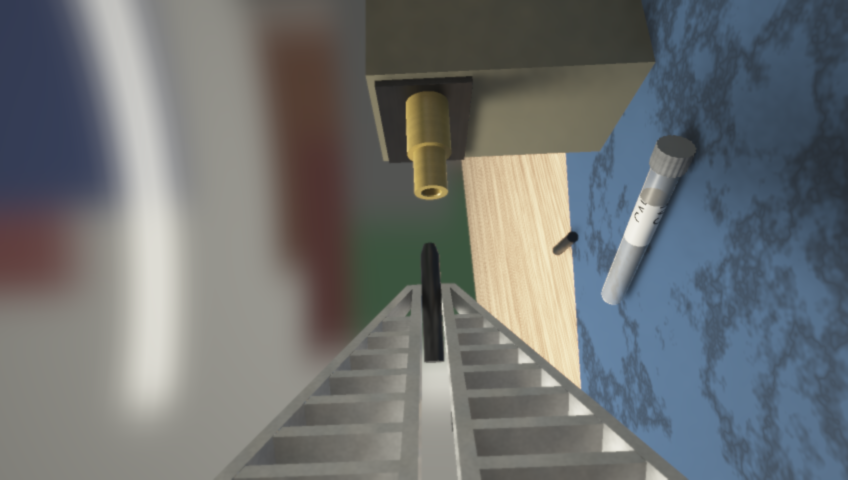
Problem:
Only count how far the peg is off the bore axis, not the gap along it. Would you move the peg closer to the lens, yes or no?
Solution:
No

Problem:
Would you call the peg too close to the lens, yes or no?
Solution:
Yes

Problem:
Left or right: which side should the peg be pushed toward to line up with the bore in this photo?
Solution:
right

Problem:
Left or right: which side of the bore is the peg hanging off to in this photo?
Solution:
left

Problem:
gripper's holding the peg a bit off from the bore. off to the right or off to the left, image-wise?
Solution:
to the left
